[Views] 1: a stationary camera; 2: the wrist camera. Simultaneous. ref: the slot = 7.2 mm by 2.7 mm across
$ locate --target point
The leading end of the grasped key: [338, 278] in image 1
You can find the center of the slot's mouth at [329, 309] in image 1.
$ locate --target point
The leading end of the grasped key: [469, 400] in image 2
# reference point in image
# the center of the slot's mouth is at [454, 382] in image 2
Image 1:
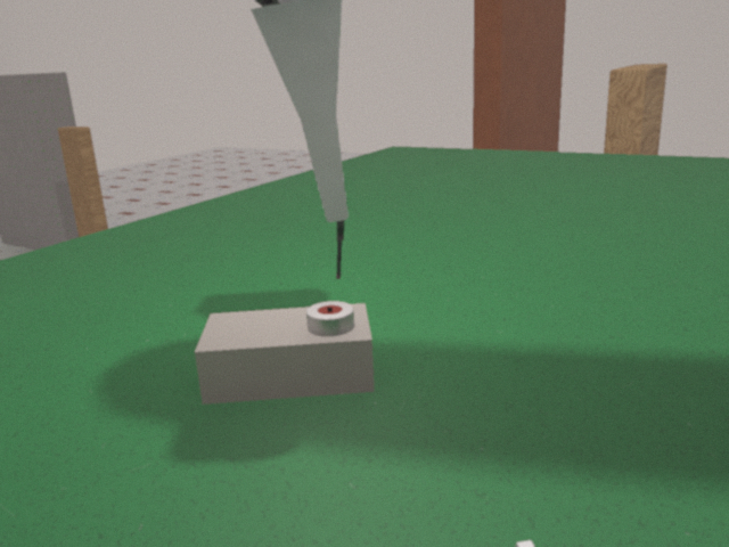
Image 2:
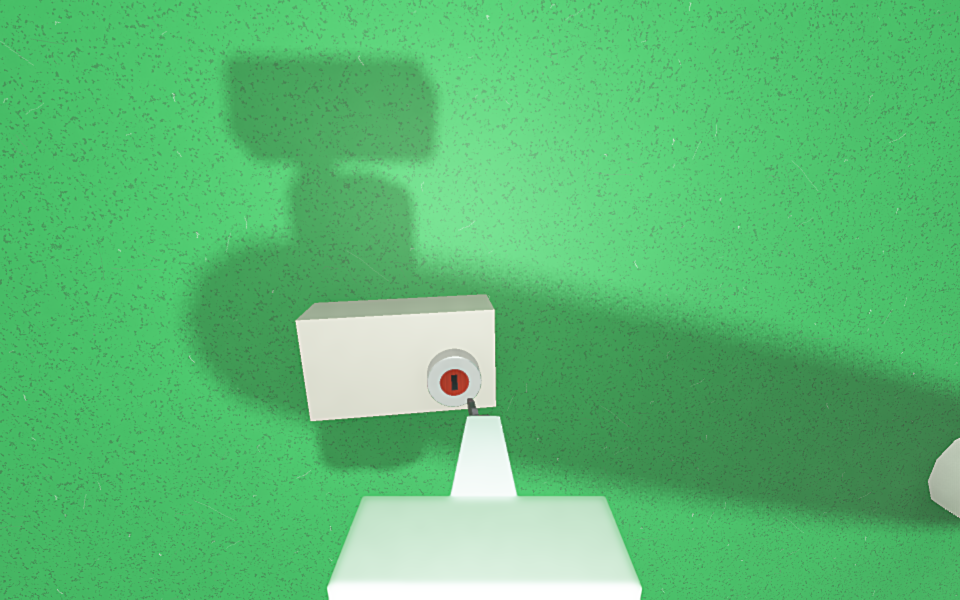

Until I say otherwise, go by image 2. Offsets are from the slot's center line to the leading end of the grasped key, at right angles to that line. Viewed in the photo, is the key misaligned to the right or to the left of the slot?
Right

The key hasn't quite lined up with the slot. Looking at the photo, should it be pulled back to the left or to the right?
It should be pulled back to the left.
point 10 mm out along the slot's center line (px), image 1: [328, 290]
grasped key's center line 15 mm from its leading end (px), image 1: [339, 249]
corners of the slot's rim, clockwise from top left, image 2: [450, 374], [457, 374], [458, 390], [451, 390]
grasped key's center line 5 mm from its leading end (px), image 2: [472, 407]
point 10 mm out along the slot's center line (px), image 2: [455, 393]
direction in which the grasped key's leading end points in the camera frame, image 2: [-0.20, -0.31, 0.93]
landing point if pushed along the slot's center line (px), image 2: [466, 381]
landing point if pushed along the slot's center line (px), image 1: [340, 309]

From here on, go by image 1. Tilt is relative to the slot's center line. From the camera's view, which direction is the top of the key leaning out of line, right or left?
Right
